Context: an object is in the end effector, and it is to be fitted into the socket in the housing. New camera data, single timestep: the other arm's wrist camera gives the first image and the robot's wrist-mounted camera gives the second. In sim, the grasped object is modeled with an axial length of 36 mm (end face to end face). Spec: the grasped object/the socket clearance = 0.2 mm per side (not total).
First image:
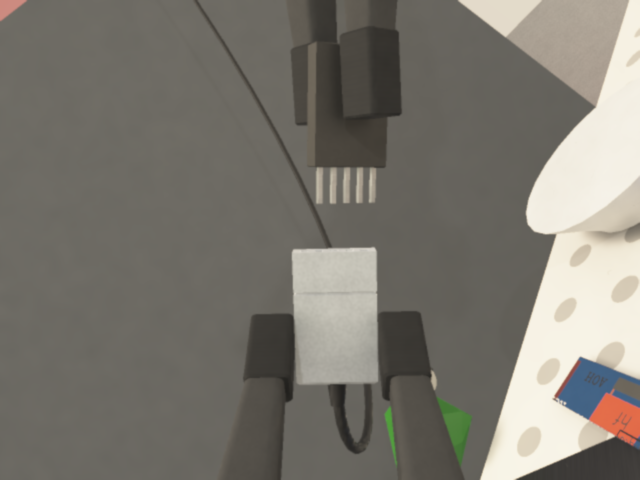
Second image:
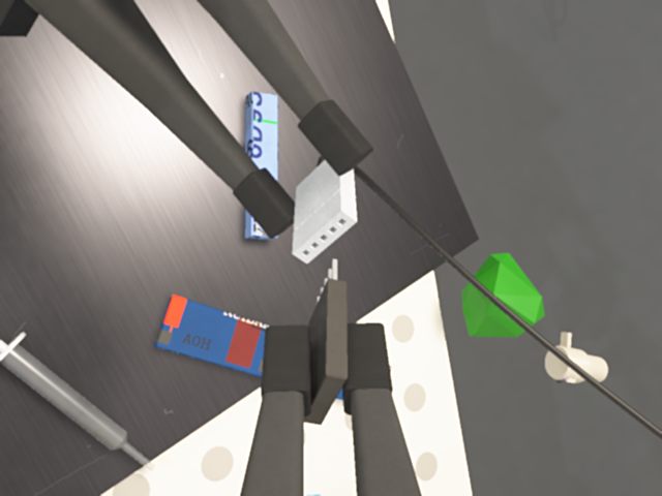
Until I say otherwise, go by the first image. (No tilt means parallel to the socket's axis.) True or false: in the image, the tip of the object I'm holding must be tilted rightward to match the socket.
True
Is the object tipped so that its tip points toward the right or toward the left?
Its tip points toward the left.
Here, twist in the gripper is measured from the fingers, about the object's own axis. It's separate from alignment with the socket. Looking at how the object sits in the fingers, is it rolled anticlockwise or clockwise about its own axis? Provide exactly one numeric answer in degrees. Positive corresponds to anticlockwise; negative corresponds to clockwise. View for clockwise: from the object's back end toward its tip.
-17.6
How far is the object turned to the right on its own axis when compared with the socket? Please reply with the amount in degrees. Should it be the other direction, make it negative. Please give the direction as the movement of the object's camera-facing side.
+25.6
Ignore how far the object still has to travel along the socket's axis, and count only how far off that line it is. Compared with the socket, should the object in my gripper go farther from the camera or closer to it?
It should go closer to the camera.
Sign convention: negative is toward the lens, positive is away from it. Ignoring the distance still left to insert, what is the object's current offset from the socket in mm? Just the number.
4
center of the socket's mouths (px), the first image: [334, 250]
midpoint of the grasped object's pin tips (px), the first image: [346, 202]
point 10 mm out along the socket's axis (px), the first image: [333, 207]
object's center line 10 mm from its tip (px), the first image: [347, 160]
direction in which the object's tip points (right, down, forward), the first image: [-0.01, 0.99, 0.14]
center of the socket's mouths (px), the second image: [323, 238]
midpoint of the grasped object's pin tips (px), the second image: [326, 280]
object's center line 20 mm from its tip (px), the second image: [325, 342]
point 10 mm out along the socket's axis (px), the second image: [323, 263]
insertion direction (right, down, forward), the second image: [0.00, -0.65, 0.76]
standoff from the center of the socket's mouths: 11 mm
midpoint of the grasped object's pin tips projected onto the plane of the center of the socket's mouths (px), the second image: [326, 252]
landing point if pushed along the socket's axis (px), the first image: [347, 247]
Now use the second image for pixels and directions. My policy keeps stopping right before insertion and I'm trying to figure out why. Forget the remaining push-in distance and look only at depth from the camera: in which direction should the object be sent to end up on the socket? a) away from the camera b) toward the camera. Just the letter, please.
b
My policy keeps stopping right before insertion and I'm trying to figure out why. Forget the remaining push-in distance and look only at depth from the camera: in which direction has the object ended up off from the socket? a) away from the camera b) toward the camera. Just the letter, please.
a
